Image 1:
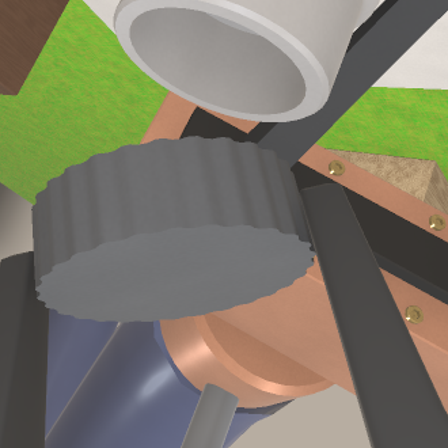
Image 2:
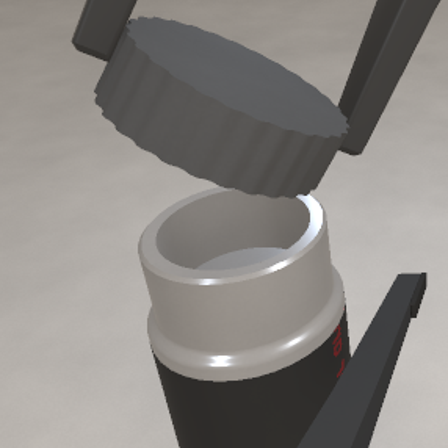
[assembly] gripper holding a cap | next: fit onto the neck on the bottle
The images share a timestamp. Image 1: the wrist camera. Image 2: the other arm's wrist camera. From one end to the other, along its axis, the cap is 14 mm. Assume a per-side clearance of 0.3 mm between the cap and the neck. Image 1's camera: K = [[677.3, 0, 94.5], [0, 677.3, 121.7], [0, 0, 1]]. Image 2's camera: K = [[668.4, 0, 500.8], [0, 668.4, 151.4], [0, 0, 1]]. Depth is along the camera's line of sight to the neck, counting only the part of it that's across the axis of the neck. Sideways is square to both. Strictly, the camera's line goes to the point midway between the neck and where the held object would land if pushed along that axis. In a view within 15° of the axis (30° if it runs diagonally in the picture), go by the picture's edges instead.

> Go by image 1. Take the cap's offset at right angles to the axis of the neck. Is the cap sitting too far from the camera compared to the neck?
Yes

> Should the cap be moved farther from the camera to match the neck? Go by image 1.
No

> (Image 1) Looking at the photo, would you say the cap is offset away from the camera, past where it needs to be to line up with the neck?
Yes

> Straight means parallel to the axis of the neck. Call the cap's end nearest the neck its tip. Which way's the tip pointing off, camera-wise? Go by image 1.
Away from the camera.

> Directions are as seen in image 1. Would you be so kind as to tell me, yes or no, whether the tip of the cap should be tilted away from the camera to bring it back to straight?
No

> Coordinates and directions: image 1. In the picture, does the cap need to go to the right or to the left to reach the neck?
It needs to go to the left.

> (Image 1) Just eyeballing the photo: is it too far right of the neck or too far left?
It's too far right.

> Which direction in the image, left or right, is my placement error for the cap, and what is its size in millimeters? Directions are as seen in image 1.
Right, 1.6 mm

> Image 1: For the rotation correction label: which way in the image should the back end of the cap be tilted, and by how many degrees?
Left, 30°

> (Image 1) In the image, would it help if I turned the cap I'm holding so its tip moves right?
Yes
